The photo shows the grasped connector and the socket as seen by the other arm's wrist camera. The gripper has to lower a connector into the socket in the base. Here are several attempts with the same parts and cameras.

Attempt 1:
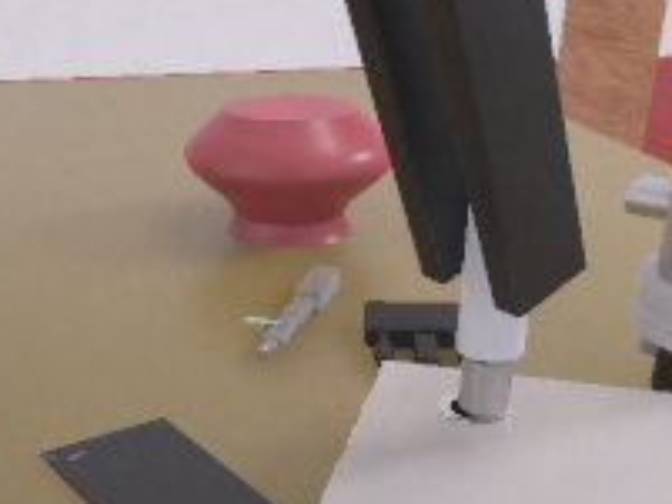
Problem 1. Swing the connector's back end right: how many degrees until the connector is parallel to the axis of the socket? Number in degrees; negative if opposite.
0
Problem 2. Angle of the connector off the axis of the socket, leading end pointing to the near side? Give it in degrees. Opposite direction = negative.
0
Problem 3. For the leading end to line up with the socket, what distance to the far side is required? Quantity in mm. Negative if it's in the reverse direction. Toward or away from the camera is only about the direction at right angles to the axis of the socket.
1
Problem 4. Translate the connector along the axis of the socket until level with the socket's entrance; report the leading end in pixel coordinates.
(482, 411)
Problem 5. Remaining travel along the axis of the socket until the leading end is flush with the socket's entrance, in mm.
0 mm

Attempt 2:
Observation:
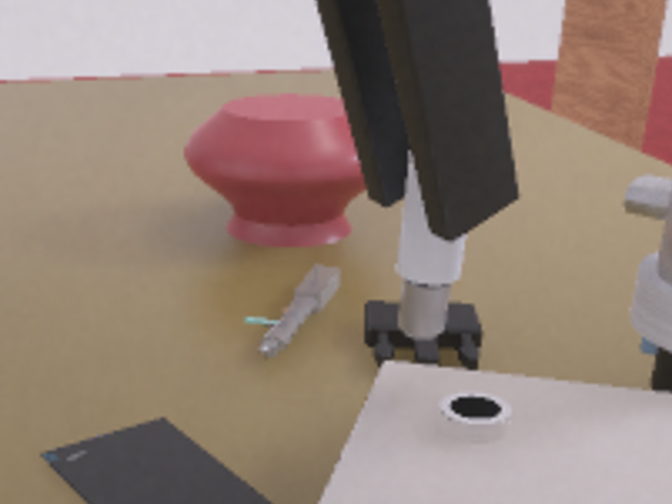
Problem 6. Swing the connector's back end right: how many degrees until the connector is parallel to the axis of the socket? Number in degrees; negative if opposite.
-3
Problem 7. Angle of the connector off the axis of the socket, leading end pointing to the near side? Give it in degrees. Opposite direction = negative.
-3
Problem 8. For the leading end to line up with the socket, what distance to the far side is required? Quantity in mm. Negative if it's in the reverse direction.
-15
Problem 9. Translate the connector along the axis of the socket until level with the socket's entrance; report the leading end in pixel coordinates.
(416, 372)
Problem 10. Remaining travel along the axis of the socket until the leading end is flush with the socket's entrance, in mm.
10 mm

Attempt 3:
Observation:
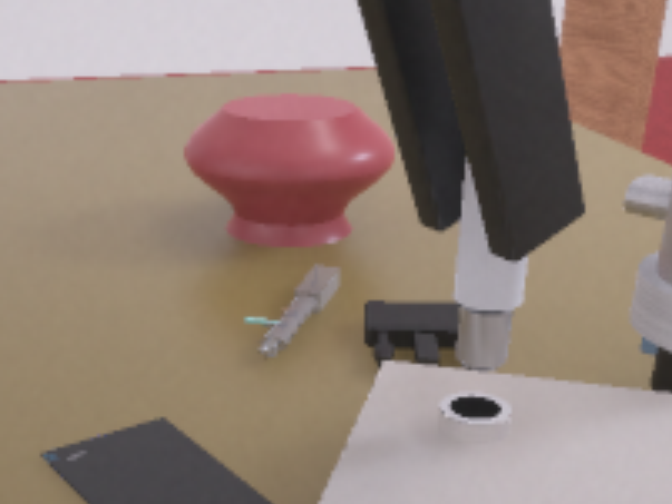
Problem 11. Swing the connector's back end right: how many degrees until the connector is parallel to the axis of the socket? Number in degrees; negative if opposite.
0
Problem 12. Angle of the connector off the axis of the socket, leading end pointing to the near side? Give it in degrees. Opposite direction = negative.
0
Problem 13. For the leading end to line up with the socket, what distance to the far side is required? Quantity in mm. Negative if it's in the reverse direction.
0
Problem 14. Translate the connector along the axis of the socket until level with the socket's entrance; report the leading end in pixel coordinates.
(475, 407)
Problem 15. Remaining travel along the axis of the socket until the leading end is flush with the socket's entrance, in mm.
10 mm

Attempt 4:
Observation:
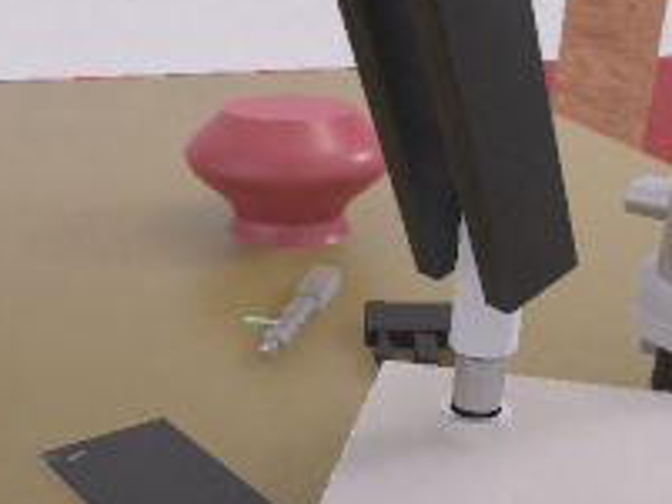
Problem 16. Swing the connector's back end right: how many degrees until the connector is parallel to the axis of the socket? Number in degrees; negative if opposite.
0
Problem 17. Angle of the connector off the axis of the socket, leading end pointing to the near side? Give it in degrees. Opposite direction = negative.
0
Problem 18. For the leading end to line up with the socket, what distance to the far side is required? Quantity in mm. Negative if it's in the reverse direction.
0
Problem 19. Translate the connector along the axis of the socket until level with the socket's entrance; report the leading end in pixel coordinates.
(475, 408)
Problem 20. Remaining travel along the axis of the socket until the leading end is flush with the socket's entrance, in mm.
0 mm

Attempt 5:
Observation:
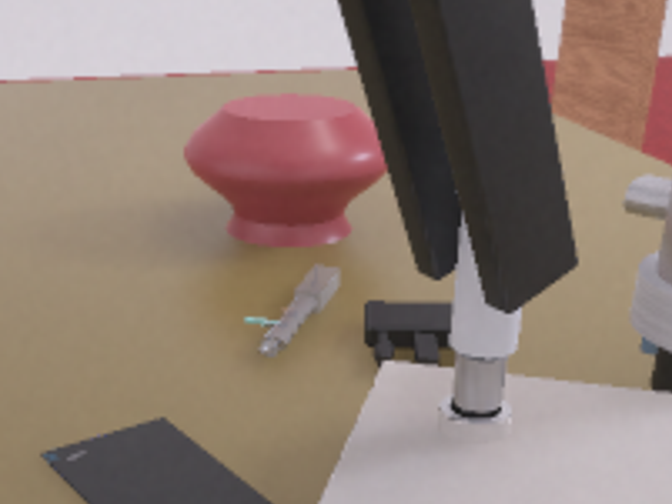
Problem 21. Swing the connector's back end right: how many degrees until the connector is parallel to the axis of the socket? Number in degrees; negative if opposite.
0
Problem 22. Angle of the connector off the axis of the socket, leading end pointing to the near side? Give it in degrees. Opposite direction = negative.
0
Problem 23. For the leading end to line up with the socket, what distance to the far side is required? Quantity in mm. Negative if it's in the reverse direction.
0
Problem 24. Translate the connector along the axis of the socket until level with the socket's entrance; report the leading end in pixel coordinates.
(476, 407)
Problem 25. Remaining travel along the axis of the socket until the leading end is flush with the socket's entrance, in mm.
0 mm

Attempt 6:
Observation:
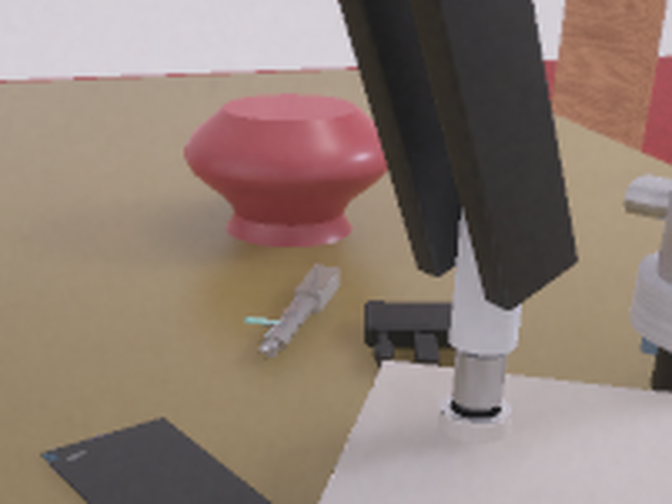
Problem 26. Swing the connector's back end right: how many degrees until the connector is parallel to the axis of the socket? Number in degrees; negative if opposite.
0
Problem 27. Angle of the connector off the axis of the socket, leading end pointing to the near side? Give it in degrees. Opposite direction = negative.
0
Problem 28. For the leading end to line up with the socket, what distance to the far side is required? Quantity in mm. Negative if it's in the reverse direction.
0
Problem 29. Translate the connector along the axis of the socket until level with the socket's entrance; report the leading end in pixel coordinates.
(475, 407)
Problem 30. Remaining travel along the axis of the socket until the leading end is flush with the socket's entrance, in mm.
1 mm

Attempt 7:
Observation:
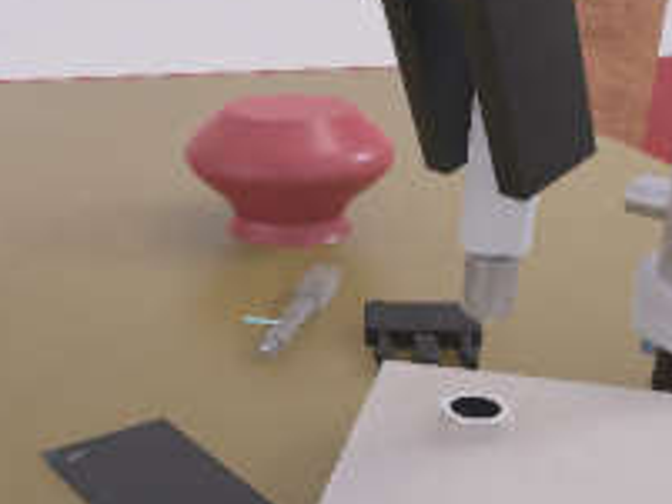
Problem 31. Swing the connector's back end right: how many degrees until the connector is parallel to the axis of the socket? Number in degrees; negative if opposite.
0
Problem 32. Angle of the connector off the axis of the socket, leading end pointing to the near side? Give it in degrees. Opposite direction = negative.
0
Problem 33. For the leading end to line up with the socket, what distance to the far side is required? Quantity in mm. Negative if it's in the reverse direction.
0
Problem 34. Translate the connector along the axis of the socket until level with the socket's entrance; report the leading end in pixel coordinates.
(475, 407)
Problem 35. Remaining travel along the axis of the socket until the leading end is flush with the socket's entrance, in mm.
21 mm
